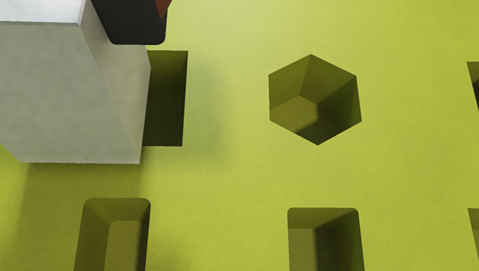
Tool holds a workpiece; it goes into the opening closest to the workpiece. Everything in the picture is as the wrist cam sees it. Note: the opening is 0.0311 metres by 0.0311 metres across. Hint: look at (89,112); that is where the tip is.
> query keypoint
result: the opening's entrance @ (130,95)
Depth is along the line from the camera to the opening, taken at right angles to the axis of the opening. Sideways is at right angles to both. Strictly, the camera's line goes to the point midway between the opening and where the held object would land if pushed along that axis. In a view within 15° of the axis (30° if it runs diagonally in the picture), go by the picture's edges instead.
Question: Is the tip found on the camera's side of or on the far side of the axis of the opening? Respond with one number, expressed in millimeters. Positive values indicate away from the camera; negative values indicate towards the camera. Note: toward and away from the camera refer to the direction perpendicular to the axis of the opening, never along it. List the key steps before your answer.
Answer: Tip at (89,112), opening at (130,95)
Gap along the axis ≈ 3.2 mm
Pushed straight in, it lands at (93,117)
Its miss has a component of 3.9 px towards the camera
Scale that way ≈ 3.1 px/mm
Offset = 3.9 / 3.1 = 1.3 mm
Final answer: -1.3
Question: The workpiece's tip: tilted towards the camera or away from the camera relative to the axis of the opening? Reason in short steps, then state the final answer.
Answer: If it were straight, the workpiece would be seen about 32° from end-on
It's seen about 34° from end-on
Its top leans 34 - 32 = 2° away from the camera, so its tip points towards the camera
Final answer: towards
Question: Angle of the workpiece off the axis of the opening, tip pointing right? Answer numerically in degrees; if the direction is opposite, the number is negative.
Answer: -2
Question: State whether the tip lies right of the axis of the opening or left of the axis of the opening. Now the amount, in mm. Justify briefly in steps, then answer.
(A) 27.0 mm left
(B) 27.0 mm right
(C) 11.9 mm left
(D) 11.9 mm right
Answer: Tip at (89,112), opening at (130,95)
Gap along the axis ≈ 3.2 mm
Pushed straight in, it lands at (93,117)
Its miss has a component of 43.4 px left
Scale that way ≈ 3.66 px/mm
Offset = 43.4 / 3.66 = 11.9 mm
Final answer: C
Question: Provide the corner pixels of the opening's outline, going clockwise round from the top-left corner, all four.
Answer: (83,49), (188,50), (182,146), (66,145)
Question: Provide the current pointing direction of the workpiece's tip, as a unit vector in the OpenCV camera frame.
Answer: [-0.04, 0.46, 0.89]
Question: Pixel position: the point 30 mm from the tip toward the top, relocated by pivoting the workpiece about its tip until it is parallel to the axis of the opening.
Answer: (47,47)
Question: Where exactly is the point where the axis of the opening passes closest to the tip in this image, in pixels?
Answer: (128,89)
